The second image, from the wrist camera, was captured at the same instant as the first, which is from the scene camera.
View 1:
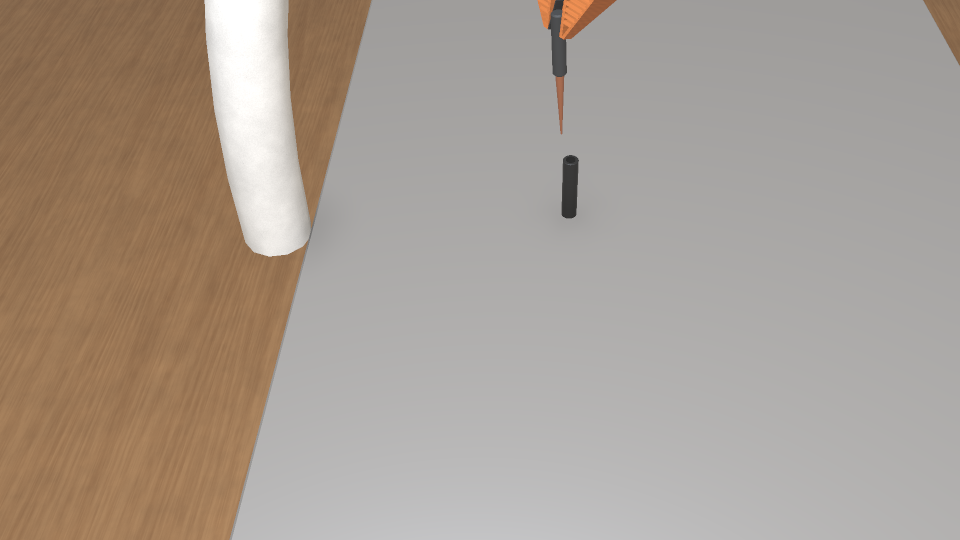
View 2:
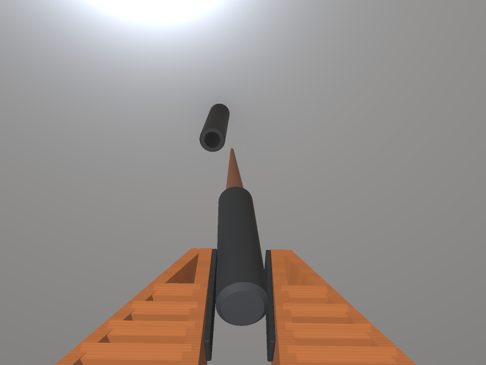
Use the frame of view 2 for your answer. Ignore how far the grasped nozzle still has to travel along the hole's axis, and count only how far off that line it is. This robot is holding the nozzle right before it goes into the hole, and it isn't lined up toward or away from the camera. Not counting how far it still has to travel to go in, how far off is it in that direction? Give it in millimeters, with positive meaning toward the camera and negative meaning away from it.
+3 mm

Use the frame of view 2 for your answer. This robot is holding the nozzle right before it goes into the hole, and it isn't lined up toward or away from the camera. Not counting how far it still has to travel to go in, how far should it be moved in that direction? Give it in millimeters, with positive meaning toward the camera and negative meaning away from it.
-3 mm

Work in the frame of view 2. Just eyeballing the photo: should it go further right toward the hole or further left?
It should go further left.

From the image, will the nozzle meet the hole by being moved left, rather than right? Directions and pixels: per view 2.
Yes

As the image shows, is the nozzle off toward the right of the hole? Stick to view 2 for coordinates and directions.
Yes

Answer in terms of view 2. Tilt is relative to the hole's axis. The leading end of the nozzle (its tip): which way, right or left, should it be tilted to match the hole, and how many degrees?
Right, 2.9°

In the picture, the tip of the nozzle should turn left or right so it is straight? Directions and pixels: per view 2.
right
